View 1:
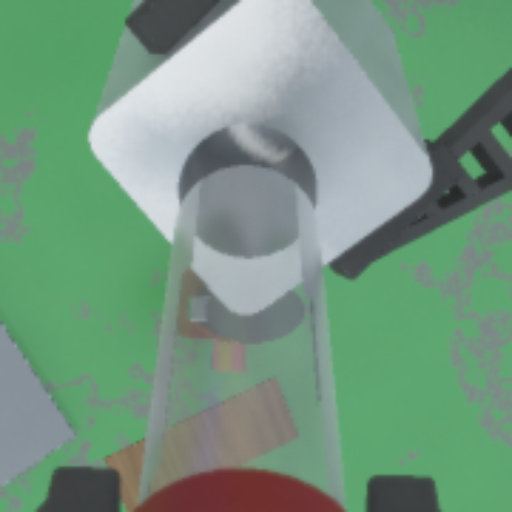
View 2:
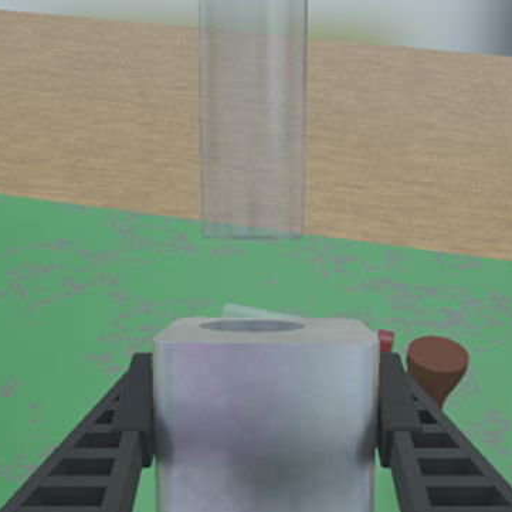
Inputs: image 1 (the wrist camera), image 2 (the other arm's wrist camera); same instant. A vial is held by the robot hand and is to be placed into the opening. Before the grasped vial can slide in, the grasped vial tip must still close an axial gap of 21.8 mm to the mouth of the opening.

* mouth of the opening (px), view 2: (252, 325)
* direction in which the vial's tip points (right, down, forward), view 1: [0.01, -0.52, 0.85]
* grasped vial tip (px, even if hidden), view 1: (246, 233)
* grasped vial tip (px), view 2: (252, 239)
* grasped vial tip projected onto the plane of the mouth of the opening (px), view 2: (252, 325)
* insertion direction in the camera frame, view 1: [0.01, -0.52, 0.85]
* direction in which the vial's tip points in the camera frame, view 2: [0.00, 0.99, 0.17]
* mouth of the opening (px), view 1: (247, 192)
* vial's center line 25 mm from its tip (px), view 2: (252, 137)
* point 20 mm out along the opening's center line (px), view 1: (246, 230)
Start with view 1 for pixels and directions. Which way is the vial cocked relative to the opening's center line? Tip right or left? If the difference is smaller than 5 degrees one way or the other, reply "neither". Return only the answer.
neither
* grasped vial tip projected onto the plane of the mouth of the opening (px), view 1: (247, 192)
